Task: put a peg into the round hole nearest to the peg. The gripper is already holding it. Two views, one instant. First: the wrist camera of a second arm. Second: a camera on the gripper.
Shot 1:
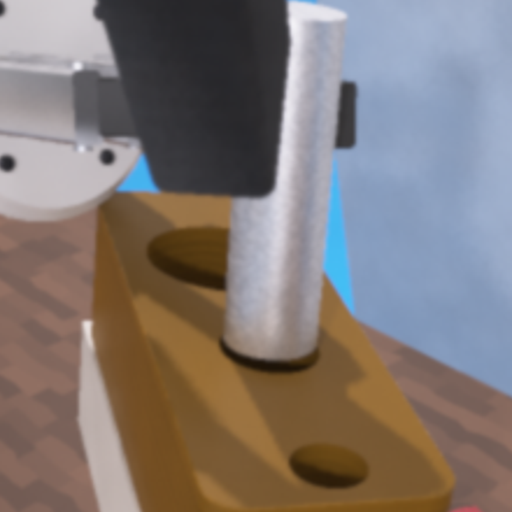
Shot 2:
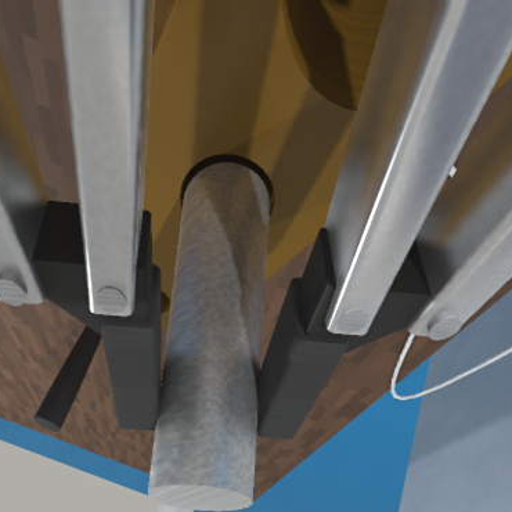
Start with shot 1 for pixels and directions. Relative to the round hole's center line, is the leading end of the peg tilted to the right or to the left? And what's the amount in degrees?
3 degrees right

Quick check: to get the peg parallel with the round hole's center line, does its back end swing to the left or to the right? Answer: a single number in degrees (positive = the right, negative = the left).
3

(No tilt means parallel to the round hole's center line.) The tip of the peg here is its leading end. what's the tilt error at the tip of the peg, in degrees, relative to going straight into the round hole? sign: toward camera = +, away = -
+4°

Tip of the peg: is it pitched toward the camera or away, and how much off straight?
Toward, 4°
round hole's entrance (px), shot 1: (269, 348)
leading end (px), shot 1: (270, 340)
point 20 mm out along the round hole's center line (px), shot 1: (278, 281)
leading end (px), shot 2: (226, 208)
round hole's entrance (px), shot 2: (226, 202)
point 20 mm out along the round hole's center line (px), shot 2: (219, 264)
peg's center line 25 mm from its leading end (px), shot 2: (219, 281)
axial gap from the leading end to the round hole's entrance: 2 mm
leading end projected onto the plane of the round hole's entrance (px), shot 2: (226, 201)
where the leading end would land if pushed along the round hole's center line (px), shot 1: (269, 348)
